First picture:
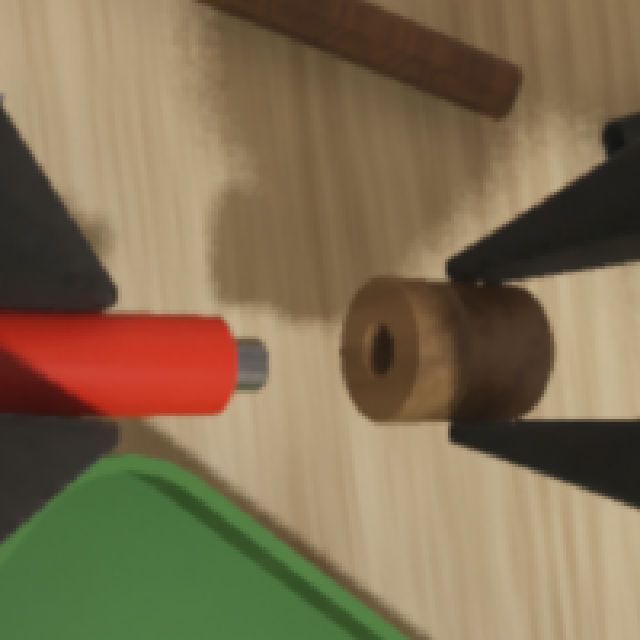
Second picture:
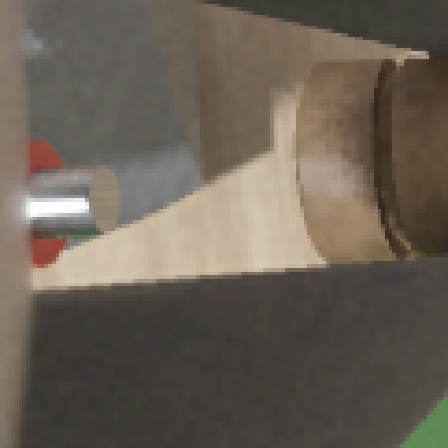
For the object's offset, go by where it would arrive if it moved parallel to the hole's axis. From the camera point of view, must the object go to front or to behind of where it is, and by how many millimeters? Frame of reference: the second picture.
To behind, 1.7 mm
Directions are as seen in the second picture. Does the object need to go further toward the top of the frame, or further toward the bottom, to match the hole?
Further toward the top
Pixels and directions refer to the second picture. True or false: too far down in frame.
True
